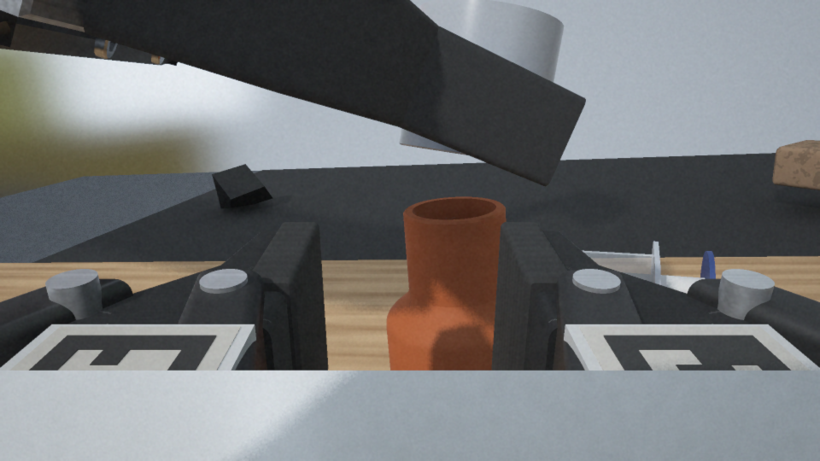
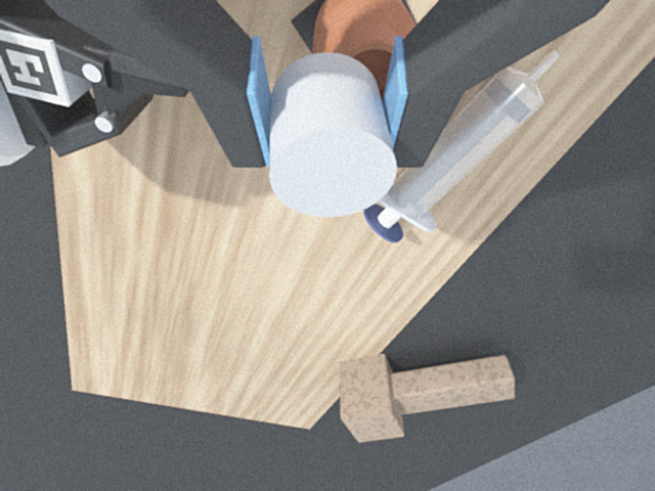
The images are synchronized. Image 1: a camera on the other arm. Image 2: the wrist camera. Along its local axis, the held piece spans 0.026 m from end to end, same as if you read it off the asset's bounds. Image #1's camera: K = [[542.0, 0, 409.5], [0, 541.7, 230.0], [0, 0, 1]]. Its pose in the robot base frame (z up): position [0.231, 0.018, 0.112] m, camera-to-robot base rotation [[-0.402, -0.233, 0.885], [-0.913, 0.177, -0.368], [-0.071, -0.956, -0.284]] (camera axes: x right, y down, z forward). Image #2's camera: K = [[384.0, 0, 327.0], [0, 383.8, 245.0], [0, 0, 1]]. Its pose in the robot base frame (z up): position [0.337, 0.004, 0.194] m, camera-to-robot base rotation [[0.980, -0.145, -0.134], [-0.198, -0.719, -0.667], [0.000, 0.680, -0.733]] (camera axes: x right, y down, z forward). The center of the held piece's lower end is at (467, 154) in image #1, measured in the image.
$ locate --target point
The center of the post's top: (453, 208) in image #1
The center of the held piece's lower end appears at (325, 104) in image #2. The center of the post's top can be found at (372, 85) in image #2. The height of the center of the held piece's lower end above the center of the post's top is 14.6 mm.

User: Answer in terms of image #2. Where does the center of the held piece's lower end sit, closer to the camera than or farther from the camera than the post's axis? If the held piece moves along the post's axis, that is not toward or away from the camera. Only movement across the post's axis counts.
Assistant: closer
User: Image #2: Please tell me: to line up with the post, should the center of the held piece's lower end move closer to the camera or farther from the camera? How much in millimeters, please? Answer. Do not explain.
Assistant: farther, 2.6 mm
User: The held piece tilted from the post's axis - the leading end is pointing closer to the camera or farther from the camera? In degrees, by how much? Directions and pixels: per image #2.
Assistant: closer, 14 deg
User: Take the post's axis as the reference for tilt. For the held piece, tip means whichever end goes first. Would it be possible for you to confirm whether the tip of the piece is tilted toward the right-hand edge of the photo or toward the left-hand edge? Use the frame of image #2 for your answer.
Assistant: It is tilted toward the left-hand edge.
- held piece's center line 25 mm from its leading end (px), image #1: (488, 28)
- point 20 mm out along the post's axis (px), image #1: (449, 122)
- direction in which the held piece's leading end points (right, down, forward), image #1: [-0.15, 0.98, 0.16]
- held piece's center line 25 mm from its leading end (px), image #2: (333, 173)
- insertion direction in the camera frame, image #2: [0.00, -0.68, 0.73]
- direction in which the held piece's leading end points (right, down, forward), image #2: [-0.08, -0.83, 0.55]
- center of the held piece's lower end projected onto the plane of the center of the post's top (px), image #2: (325, 83)
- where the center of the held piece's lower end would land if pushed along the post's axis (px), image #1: (470, 223)
